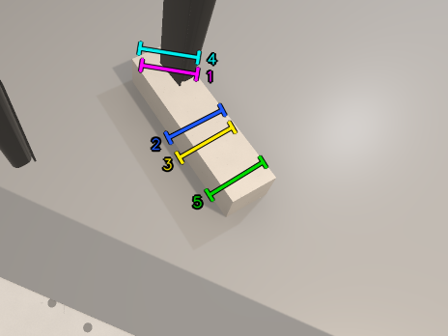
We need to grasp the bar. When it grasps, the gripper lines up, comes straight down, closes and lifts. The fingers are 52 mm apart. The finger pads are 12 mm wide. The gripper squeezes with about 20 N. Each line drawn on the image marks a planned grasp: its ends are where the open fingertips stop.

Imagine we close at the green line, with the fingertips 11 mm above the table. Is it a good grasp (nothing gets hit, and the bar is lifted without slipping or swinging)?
Yes
